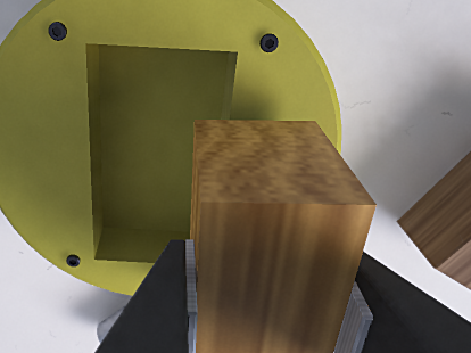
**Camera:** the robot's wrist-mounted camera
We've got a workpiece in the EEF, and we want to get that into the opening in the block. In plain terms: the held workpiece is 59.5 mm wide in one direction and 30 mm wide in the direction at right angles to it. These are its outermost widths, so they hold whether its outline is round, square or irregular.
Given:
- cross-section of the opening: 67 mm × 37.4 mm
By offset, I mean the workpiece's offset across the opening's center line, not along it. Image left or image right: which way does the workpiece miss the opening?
Image right
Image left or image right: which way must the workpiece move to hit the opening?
Image left
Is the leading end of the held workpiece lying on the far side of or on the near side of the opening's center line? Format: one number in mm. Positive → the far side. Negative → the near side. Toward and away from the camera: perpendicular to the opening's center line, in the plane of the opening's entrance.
+15
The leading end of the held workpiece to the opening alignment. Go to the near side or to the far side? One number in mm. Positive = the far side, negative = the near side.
-15
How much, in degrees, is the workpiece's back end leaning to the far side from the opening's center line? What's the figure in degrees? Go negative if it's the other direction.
+1
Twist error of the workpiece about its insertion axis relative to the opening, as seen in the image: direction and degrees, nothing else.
counterclockwise 3°
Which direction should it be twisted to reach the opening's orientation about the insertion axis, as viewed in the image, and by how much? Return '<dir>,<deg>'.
clockwise,3
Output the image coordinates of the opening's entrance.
(156, 169)
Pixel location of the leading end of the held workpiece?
(243, 219)
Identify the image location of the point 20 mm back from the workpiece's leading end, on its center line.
(254, 266)
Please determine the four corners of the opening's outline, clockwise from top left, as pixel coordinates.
(85, 43), (237, 51), (211, 266), (94, 259)
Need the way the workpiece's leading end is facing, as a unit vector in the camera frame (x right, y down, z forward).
[0.03, -0.50, 0.87]
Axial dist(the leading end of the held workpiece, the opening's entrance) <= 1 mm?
no
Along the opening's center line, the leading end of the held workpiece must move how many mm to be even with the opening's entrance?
6 mm
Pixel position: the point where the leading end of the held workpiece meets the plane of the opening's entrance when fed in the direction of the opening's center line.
(241, 208)
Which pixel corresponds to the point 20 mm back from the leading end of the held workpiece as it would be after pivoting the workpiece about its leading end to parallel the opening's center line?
(254, 264)
